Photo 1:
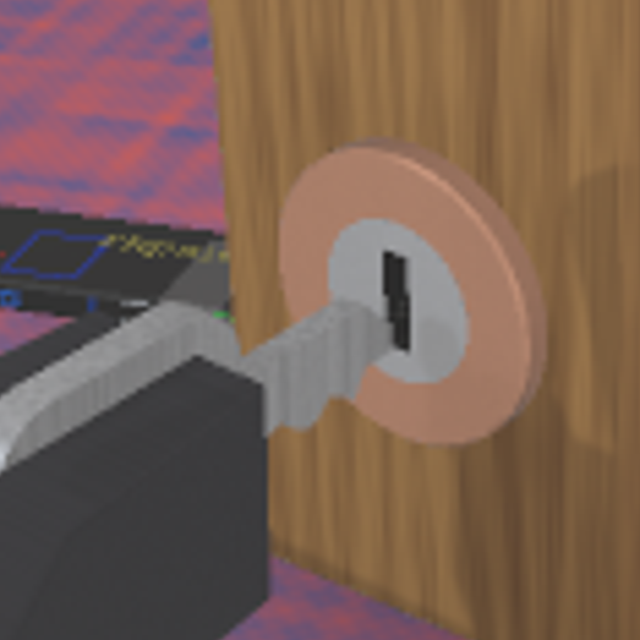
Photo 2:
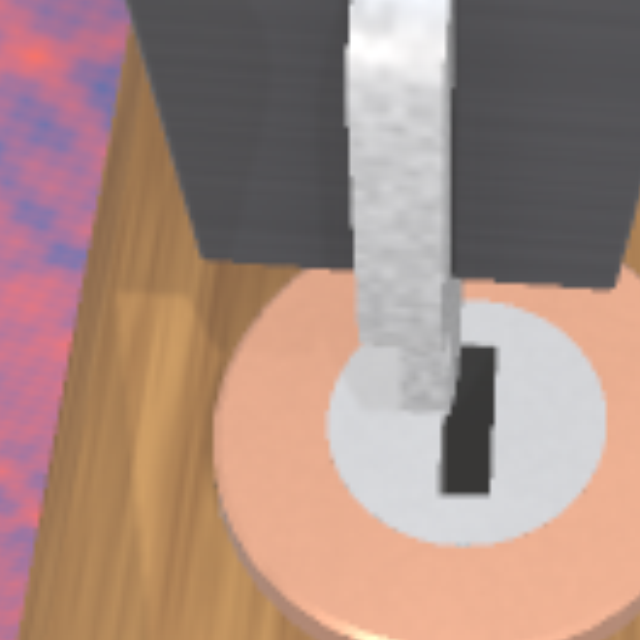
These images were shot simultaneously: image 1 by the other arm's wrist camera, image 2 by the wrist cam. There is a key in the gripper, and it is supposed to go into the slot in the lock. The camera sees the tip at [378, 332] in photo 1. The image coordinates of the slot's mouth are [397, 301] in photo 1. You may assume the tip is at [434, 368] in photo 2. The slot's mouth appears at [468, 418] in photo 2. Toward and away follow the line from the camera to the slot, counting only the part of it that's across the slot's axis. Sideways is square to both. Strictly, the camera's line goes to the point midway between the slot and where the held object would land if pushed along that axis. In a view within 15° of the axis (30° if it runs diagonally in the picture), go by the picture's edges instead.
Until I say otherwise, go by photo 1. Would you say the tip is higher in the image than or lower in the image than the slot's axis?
Lower
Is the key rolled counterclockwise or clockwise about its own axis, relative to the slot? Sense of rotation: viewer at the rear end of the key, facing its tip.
Clockwise
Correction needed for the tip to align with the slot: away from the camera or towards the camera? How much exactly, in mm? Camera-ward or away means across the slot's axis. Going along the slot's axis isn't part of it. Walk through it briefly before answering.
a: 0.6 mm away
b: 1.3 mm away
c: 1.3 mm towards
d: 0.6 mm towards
Photo 1: tip at [378, 332], slot at [397, 301]
Photo 2: tip at [434, 368], slot at [468, 418]
Let g be the gap along the axis, d the offset away from photo 1's camera, and s the offset downward in photo 1
s ≈ 1.3 mm
In photo 1 it looks 2.6 mm out along the axis: 0.74 g + 0.67 d = 2.6
In photo 2 it looks -1.8 mm across the axis (right is positive): 0.78 d - 0.62 s = -1.8
Solving: g = 4.7 mm, d = -1.3 mm
So: b
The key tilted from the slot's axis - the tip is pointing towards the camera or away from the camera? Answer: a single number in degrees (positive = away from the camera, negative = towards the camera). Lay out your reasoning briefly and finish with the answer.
If it were straight, the key would be seen about 49° from end-on
It's seen about 49° from end-on
Its rear end leans 49 - 49 = 0°
So: 0
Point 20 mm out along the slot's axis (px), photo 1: [233, 403]
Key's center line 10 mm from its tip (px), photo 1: [296, 384]
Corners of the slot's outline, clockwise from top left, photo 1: [381, 248], [407, 257], [411, 354], [386, 345]
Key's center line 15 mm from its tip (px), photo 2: [434, 197]
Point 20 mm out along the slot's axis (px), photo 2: [472, 198]
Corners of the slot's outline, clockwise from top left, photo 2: [447, 344], [497, 346], [490, 496], [437, 495]
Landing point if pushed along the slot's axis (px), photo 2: [434, 414]
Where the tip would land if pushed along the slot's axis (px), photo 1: [414, 310]
